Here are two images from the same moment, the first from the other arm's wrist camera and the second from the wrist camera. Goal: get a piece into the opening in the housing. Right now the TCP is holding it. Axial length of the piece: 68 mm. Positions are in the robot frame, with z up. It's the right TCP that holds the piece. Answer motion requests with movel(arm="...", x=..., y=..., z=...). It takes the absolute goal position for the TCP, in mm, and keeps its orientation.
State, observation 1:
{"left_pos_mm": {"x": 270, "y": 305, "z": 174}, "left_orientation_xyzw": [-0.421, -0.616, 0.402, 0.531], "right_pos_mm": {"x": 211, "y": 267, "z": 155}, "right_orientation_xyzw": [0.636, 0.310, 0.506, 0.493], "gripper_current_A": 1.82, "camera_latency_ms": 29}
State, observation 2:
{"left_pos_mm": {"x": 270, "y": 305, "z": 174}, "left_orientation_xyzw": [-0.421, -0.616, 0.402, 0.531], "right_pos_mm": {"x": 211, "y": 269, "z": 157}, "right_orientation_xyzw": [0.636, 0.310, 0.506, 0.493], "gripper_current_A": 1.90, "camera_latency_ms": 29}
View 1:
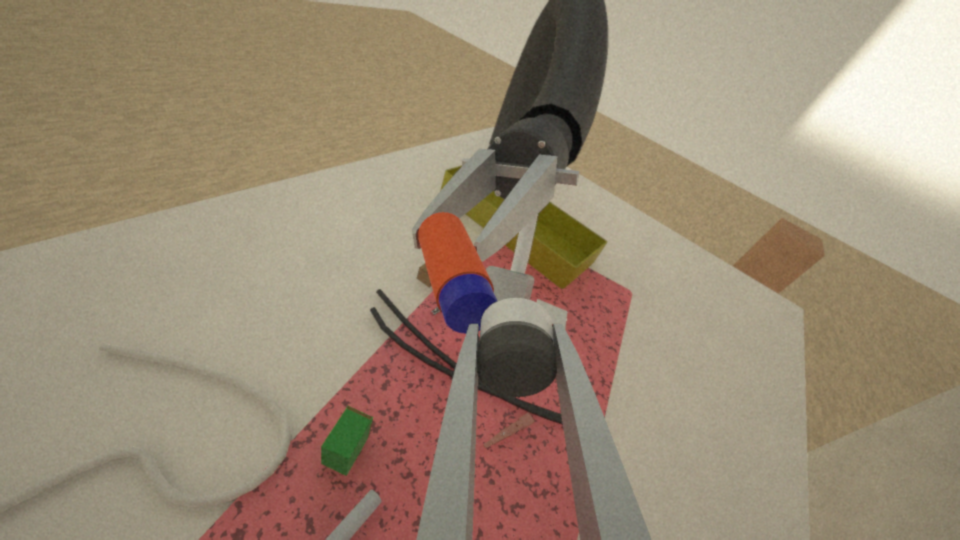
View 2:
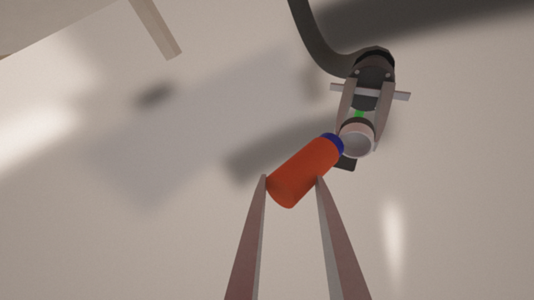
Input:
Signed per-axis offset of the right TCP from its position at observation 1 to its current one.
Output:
{"x": 0, "y": 2, "z": 2}
